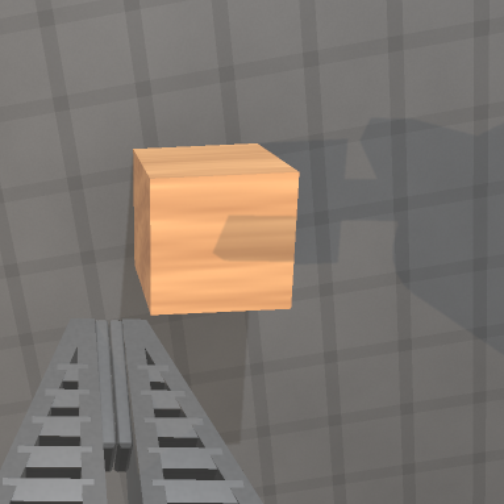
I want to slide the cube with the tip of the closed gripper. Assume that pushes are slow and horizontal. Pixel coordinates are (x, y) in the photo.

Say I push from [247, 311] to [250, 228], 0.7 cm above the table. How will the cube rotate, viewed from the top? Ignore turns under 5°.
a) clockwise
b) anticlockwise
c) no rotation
b
